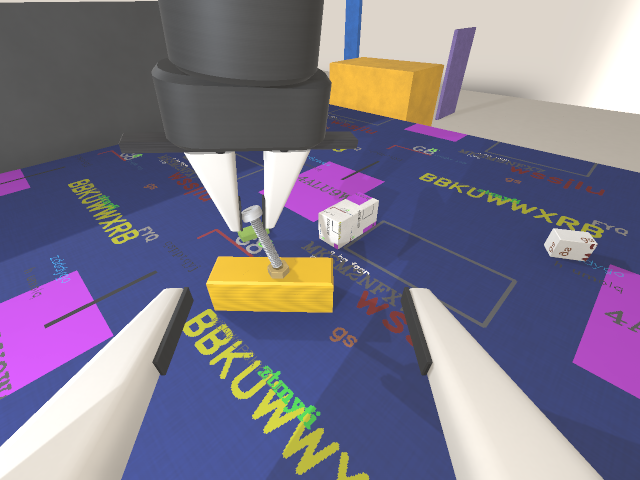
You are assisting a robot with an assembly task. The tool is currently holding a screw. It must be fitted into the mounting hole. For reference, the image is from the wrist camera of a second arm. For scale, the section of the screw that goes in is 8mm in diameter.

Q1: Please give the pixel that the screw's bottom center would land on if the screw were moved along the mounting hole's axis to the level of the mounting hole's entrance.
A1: (278, 267)
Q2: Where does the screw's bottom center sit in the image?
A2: (277, 265)
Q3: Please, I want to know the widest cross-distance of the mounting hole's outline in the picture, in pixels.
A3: 11 px
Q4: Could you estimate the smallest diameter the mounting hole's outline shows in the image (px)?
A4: 7 px
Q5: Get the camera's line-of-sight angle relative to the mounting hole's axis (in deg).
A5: 49°
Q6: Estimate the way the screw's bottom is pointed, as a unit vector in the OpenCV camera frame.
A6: [0.35, 0.81, 0.47]
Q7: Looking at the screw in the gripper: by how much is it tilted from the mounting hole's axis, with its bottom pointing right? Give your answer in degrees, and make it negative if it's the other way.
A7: 17
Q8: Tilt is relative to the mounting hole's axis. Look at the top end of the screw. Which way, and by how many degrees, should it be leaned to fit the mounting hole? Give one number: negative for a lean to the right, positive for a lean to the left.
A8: -17°
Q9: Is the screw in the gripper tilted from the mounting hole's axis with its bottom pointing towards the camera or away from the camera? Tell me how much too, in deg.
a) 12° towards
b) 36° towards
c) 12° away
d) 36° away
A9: a
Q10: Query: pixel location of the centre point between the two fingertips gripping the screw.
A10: (252, 227)
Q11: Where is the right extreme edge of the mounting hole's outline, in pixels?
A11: (283, 265)
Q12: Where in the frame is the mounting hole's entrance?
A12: (278, 266)
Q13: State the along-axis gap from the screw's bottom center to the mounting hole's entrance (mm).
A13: 2.3 mm
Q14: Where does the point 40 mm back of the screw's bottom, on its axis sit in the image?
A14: (255, 221)
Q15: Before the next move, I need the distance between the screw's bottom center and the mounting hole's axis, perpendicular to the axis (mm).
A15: 1.8 mm
